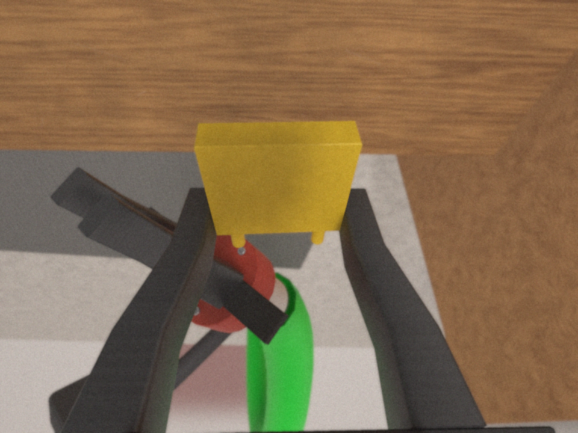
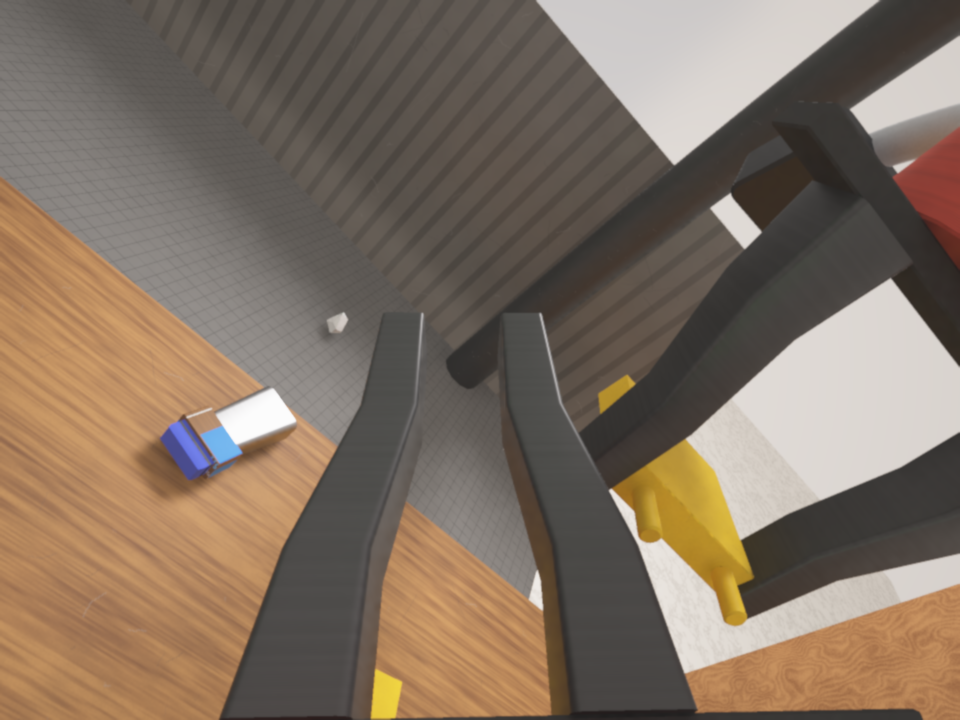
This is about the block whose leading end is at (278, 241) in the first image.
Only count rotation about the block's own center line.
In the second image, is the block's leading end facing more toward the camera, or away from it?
toward

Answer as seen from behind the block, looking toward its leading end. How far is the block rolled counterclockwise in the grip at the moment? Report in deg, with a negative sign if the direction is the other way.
3

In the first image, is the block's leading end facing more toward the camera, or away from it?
away
